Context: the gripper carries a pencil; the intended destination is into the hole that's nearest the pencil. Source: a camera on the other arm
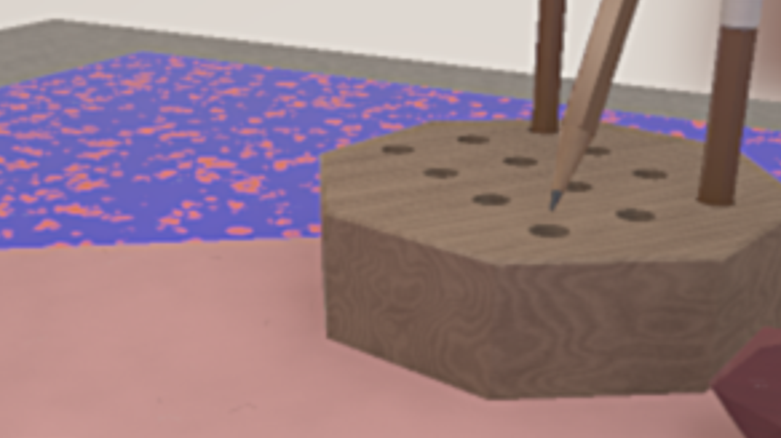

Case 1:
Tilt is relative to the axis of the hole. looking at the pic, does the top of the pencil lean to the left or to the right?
right

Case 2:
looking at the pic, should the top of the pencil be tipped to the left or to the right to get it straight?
left

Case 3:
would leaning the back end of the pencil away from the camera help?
no

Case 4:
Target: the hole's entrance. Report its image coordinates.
(548, 230)

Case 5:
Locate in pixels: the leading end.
(551, 211)

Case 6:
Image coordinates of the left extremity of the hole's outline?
(527, 229)

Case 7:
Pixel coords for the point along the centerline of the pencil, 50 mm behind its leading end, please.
(608, 34)

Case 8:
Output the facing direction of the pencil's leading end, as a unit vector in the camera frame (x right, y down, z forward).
[-0.32, 0.94, -0.09]

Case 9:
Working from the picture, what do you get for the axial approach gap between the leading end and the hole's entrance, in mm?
7 mm

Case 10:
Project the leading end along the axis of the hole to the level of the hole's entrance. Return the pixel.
(549, 235)
